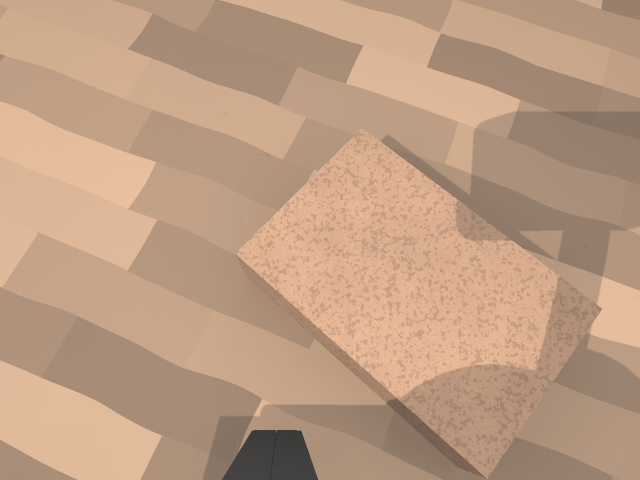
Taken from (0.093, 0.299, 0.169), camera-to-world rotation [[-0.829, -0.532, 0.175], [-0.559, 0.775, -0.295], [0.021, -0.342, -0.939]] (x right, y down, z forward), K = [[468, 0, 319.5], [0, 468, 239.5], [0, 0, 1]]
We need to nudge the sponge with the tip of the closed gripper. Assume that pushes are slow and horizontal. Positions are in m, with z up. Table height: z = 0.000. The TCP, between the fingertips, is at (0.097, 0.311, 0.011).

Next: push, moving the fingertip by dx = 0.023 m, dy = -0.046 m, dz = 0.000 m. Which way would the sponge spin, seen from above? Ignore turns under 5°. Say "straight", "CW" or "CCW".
CW

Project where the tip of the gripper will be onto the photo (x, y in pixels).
(301, 278)

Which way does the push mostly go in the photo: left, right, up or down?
up

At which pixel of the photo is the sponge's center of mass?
(408, 291)

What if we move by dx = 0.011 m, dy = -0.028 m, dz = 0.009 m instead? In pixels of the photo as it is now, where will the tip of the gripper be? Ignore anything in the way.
(300, 337)
